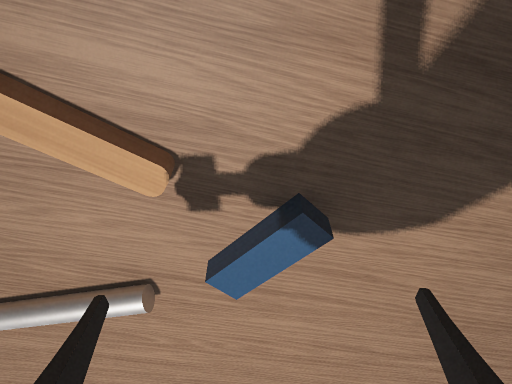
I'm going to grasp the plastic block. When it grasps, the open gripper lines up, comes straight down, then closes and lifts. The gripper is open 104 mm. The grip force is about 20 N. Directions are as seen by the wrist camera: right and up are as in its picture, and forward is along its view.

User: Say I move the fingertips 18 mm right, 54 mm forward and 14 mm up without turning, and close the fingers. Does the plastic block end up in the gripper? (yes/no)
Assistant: yes

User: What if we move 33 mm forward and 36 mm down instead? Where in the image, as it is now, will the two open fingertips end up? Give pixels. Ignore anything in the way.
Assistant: (142, 355) and (379, 350)

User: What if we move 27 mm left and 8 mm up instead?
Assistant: (26, 275) and (335, 268)
